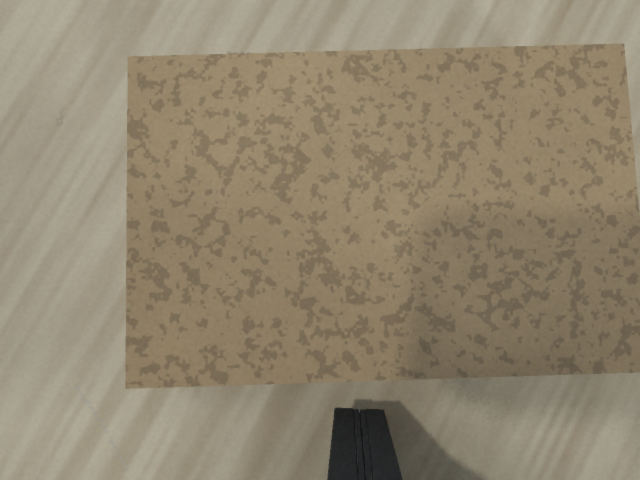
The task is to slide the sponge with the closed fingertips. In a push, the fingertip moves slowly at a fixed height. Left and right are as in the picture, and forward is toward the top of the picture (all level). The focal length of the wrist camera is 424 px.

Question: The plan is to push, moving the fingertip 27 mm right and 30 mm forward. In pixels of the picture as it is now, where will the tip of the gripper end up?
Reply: [473, 297]

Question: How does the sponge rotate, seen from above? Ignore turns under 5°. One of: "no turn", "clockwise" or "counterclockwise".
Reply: counterclockwise
